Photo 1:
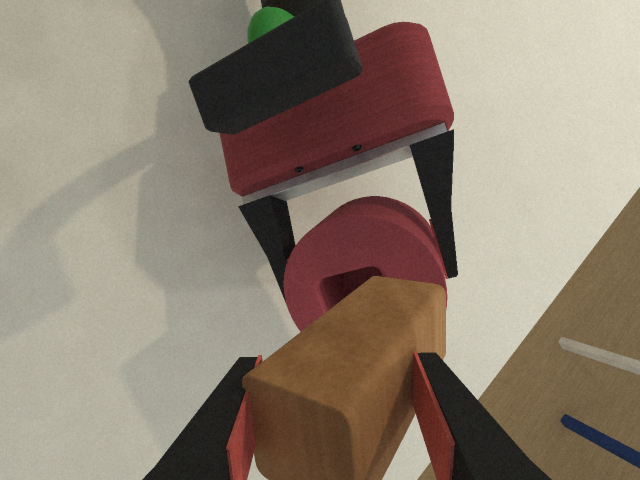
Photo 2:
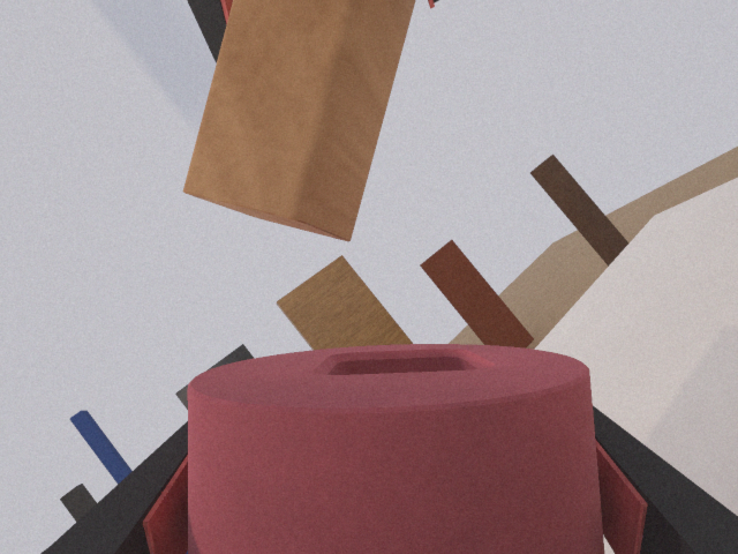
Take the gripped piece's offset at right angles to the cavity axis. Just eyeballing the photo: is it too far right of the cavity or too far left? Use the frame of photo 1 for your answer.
It's too far right.
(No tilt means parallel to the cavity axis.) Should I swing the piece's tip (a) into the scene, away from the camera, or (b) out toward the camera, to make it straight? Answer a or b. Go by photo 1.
a
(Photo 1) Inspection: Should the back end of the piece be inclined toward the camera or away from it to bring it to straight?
The back end should be inclined 5° toward the camera.
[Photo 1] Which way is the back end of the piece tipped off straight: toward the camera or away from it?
The back end is tipped away from the camera.
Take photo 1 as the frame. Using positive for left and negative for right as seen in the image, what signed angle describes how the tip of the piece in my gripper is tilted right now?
-18°
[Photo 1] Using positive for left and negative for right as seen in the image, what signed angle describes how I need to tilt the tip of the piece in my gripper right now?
18°
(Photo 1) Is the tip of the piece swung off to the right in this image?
Yes.
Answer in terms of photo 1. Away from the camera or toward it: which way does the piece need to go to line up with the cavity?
away
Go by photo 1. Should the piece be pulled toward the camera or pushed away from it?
pushed
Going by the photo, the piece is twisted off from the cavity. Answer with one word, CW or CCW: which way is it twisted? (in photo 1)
CW
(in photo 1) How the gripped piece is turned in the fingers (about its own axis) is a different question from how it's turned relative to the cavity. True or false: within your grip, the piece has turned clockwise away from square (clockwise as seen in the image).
False
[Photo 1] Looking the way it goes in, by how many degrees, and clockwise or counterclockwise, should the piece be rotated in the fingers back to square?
It should be rotated 4° clockwise back to square.
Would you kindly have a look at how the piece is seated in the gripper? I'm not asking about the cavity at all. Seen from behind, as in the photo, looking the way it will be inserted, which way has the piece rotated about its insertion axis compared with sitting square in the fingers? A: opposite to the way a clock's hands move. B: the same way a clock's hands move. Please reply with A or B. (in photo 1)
A
